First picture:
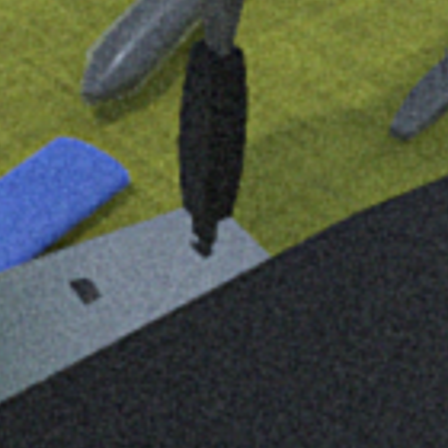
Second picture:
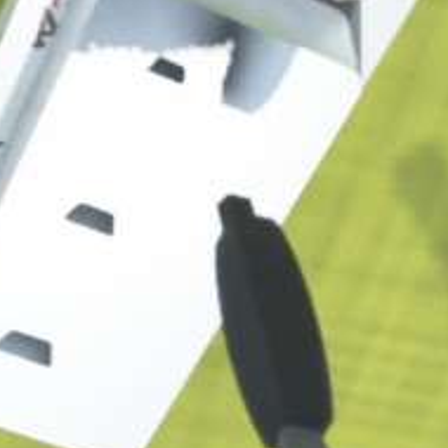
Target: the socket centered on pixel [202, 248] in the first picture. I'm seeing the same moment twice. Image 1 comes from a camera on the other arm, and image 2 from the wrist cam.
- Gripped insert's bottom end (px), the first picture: (205, 238)
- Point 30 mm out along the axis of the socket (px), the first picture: (200, 96)
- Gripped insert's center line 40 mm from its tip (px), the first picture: (218, 36)
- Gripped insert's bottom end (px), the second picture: (236, 201)
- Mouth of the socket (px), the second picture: (168, 69)
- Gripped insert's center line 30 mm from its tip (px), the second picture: (284, 380)
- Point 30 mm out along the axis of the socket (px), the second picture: (178, 221)
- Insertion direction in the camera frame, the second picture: [-0.03, -0.73, 0.68]
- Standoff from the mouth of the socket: 12 mm
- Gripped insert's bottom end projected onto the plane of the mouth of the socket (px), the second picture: (229, 145)
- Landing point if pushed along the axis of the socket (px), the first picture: (206, 298)

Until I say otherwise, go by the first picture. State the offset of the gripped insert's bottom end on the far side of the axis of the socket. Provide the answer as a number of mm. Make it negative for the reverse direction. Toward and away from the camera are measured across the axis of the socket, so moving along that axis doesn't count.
-12

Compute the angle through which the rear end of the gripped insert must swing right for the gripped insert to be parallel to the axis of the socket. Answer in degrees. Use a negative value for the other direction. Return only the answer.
-3

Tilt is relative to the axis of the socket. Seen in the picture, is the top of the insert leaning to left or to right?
right

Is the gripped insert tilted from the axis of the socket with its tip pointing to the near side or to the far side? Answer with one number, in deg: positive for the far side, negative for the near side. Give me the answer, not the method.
6

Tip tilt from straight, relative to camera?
6° away from the camera.

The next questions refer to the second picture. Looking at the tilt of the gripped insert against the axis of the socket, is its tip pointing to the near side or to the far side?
Near side
